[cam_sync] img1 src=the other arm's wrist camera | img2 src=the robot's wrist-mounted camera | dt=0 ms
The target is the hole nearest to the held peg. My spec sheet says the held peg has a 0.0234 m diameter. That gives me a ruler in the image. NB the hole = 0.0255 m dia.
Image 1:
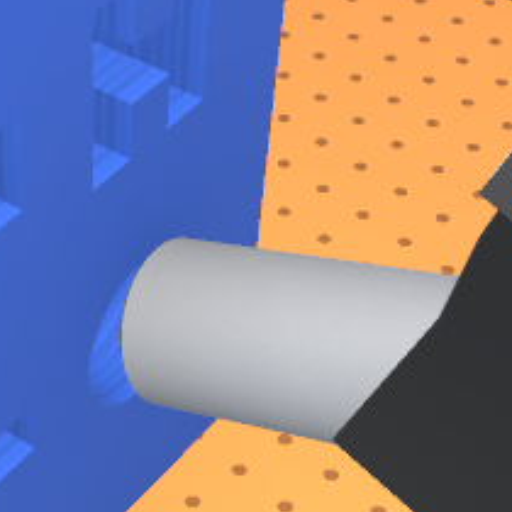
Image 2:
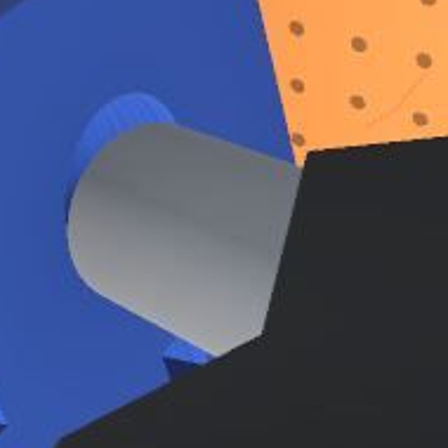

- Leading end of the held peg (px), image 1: (165, 321)
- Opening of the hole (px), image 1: (142, 326)
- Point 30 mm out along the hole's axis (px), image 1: (319, 417)
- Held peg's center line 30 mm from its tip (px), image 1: (351, 354)
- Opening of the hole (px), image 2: (131, 190)
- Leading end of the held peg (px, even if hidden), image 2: (141, 209)
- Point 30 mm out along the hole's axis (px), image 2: (334, 216)
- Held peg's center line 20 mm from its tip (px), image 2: (245, 254)
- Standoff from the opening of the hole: 4.0 mm
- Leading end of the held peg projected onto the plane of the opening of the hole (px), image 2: (116, 206)
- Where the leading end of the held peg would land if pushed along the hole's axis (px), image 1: (142, 309)
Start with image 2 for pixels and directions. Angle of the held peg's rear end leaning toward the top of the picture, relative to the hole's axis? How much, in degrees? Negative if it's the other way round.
-10
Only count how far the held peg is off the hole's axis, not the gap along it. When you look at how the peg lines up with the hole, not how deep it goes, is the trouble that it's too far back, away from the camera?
No
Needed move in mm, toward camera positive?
-2.5 mm
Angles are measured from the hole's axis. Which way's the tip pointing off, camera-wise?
Away from the camera.
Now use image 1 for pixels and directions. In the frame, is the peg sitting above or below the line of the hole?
Above
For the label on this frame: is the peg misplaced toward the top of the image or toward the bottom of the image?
Top
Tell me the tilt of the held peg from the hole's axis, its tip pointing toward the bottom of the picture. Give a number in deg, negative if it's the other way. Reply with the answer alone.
13
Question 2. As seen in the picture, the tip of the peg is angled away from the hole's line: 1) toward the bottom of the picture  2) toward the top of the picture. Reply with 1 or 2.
1
